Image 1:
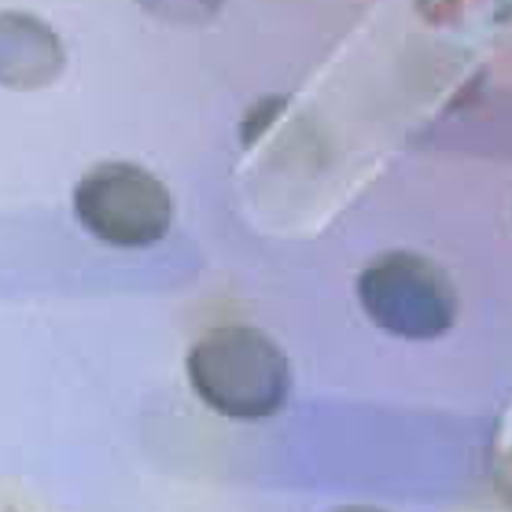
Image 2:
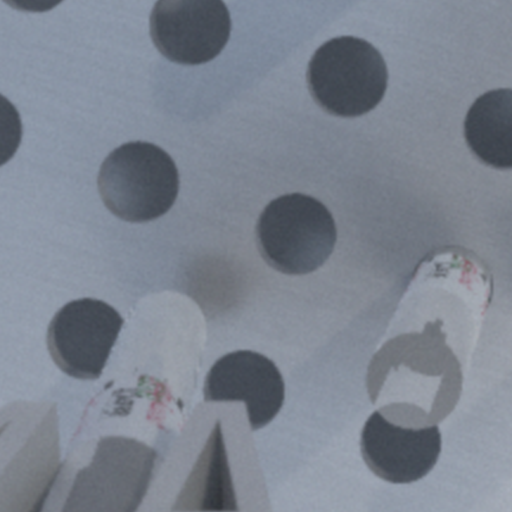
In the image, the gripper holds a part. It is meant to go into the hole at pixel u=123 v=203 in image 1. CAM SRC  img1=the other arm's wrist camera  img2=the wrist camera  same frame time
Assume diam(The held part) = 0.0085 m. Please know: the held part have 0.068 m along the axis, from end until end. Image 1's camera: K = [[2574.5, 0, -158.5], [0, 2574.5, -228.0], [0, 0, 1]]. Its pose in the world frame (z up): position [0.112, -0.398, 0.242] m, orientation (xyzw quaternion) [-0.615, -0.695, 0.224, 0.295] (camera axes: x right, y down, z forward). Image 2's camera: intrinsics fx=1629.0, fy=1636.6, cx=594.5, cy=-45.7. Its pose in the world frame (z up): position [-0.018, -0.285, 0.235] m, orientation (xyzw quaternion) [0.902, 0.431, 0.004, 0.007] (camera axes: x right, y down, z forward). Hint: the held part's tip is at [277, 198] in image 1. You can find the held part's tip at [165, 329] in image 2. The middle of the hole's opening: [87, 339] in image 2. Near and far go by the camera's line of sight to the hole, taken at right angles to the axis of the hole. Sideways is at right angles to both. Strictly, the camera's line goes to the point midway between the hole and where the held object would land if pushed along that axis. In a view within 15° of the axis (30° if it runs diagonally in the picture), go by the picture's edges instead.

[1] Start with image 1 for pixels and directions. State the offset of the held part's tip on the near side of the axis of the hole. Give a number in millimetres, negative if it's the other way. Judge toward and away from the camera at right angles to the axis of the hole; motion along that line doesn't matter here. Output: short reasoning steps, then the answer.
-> Image 1: tip at [277, 198], hole at [123, 203]
Image 2: tip at [165, 329], hole at [87, 339]
Let g be the gap along the axis, d the offset away from image 1's camera, and s the offset to the right in image 1
s ≈ 11.8 mm
In image 1 it looks 5.3 mm out along the axis: 0.59 g + 0.81 d - 0.03 s = 5.3
In image 2 it looks 4.3 mm across the axis (down is positive): -0.94 d + 0.34 s = 4.3
Solving: g = 10.0 mm, d = -0.3 mm
=> 0.3
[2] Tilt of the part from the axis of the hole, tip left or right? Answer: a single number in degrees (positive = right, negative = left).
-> -10
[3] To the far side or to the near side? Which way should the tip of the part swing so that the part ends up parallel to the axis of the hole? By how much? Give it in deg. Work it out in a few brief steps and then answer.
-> If it were straight, the part would be seen about 38° from end-on
It's seen about 36° from end-on
Its rear end leans 38 - 36 = 2° to the near side, so its tip points to the far side
=> 2° to the near side
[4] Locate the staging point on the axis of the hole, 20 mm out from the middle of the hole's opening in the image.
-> [175, 69]
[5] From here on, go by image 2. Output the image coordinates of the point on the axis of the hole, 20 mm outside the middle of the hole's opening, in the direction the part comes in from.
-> [23, 390]
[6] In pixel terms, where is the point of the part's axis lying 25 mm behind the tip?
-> [144, 395]
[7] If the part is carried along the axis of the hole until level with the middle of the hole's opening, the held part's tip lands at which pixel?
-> [189, 307]
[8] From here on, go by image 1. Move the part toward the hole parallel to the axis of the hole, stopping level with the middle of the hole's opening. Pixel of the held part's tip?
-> [247, 262]
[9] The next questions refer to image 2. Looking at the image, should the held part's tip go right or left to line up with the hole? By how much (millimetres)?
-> 11.3 mm left
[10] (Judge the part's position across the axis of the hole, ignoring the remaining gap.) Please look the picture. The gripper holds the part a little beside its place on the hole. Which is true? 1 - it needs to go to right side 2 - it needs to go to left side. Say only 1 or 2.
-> 2
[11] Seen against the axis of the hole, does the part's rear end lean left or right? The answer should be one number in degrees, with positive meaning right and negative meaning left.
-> 11
